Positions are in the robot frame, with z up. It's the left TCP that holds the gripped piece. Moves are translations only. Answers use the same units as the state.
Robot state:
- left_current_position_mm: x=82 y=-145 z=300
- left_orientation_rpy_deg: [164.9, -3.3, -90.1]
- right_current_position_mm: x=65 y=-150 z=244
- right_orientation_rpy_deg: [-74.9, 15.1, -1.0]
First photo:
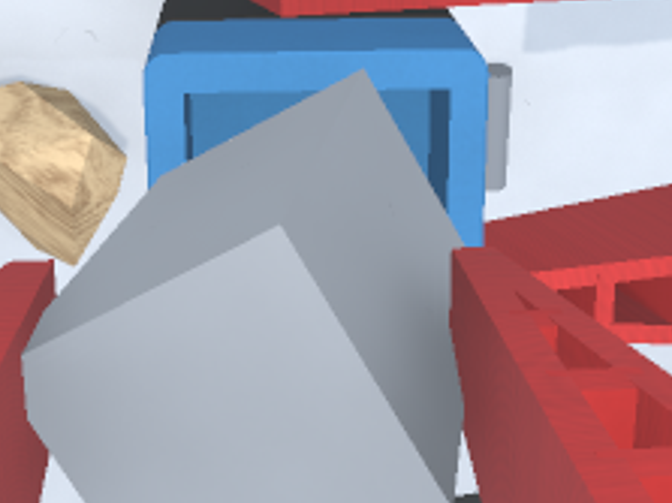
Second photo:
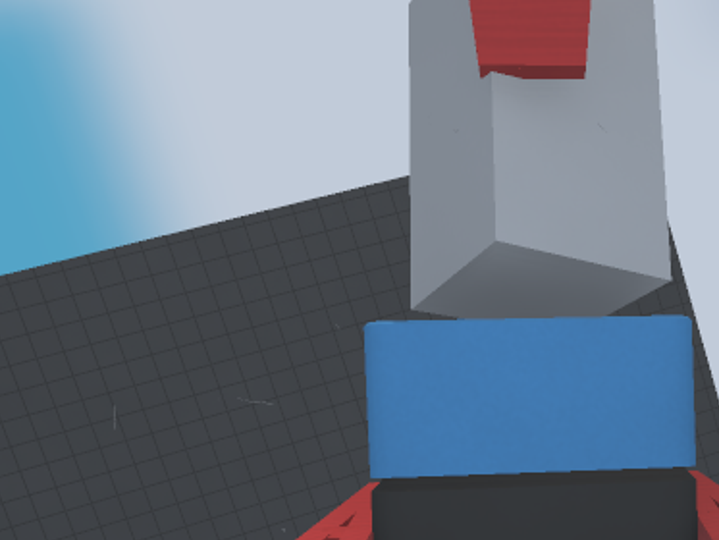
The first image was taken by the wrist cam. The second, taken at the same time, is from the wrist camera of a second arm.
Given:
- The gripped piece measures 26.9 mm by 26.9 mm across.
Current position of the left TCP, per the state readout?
x=82 y=-145 z=300
